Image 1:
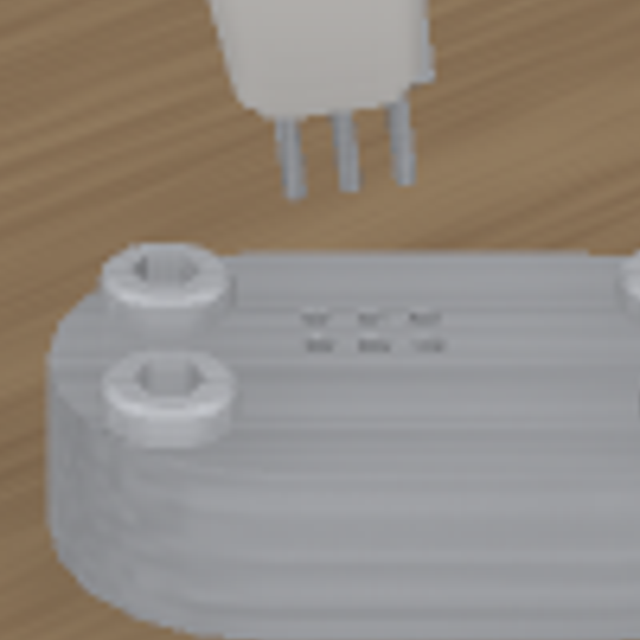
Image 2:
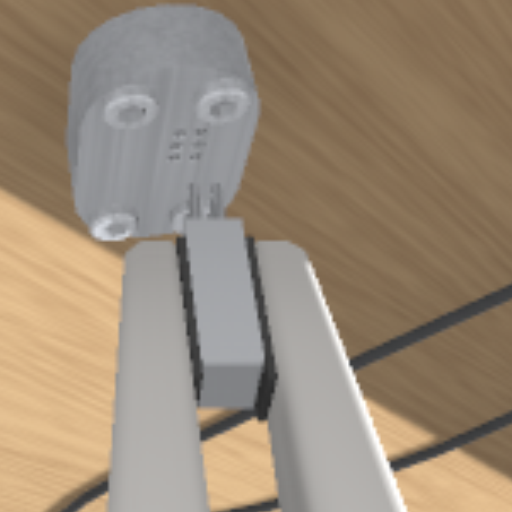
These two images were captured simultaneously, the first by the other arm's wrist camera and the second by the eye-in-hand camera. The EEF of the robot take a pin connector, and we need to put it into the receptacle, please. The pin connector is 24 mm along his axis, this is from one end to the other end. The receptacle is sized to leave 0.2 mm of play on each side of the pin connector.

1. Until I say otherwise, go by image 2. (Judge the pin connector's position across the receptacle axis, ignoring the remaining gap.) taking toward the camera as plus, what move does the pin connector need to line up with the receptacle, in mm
-1.2 mm

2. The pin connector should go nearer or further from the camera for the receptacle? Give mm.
Further, 1.2 mm.

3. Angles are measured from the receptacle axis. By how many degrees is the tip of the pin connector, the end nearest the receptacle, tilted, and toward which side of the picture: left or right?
3° to the right

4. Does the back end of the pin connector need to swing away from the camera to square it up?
Yes

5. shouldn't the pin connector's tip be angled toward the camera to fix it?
yes
